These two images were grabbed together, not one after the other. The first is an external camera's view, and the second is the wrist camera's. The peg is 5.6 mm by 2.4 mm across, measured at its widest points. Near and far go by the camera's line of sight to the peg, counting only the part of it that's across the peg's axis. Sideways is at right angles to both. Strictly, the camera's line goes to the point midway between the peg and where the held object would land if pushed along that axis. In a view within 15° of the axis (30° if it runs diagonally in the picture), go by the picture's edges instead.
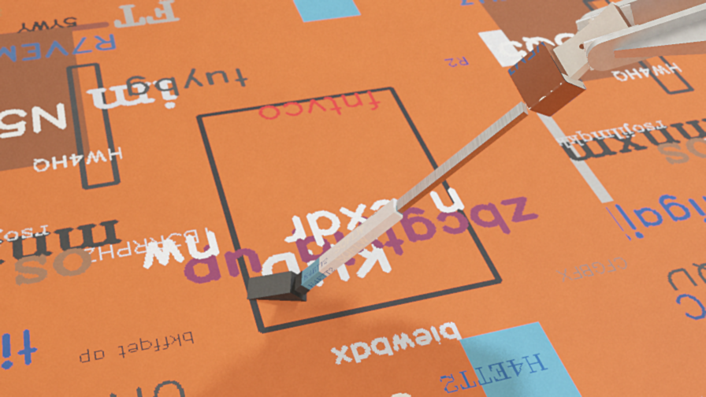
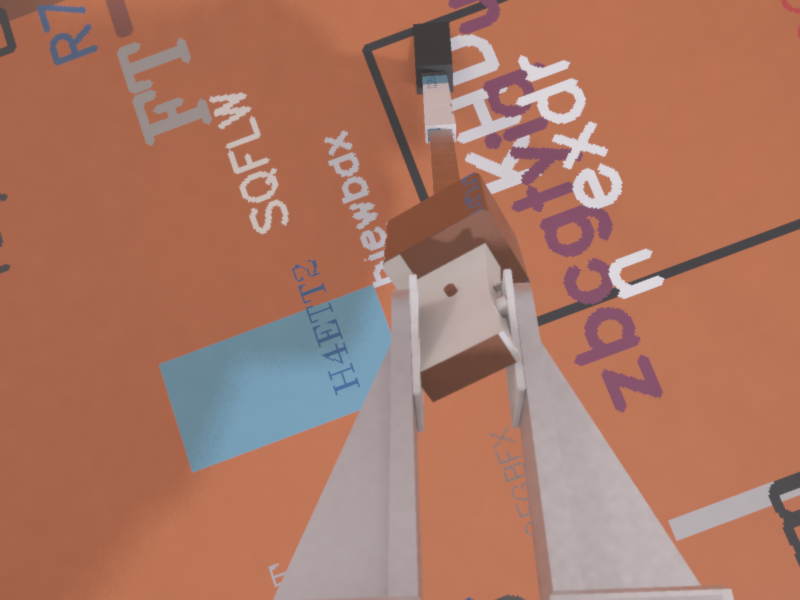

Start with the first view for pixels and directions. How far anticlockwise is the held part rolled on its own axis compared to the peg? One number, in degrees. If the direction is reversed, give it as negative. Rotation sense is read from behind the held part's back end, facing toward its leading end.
27.7
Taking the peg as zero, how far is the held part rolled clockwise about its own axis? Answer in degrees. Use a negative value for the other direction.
-27.7
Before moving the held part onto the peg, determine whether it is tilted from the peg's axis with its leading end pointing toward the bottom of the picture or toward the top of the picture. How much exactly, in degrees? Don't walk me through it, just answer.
0.0°
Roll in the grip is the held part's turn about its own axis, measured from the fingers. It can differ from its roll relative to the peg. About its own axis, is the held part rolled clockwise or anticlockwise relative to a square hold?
Anticlockwise
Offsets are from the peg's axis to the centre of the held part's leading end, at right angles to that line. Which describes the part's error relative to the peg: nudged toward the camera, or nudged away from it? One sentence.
It's nudged toward the camera.
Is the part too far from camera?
No
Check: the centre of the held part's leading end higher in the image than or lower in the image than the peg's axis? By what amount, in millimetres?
Higher, 3.0 mm
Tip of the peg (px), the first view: (524, 108)
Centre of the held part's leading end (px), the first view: (528, 94)
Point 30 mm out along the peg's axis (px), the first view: (595, 52)
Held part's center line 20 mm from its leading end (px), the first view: (575, 56)
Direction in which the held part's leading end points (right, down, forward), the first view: [-0.66, 0.54, 0.53]
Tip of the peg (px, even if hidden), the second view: (452, 240)
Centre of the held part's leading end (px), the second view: (451, 231)
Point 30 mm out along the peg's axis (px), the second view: (463, 331)
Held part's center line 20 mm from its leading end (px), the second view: (458, 289)
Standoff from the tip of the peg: 4.9 mm
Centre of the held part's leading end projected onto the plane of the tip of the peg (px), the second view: (450, 219)
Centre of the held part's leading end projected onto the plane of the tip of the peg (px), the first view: (517, 102)
